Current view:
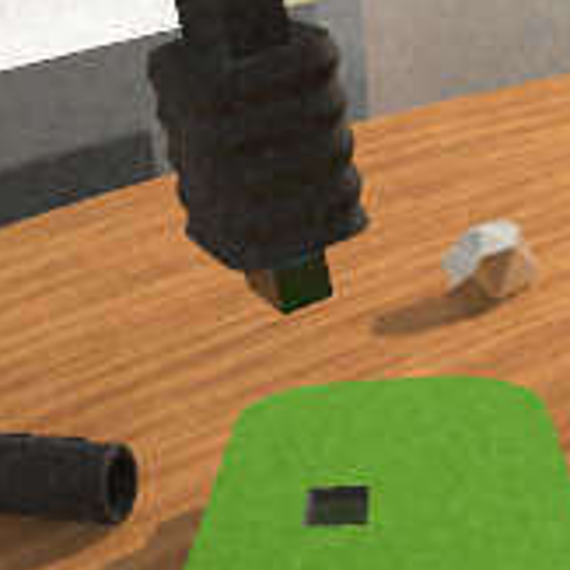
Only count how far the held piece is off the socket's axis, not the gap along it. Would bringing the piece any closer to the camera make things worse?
No
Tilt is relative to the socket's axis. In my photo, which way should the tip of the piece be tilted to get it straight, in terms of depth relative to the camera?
Toward the camera
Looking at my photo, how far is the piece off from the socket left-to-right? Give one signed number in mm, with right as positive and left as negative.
-3.7 mm
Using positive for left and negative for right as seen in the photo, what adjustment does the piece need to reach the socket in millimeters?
-3.7 mm
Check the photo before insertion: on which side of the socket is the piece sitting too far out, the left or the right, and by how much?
The left, 3.7 mm
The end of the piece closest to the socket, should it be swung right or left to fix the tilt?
It should be swung left.
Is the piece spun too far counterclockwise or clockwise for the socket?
Counterclockwise
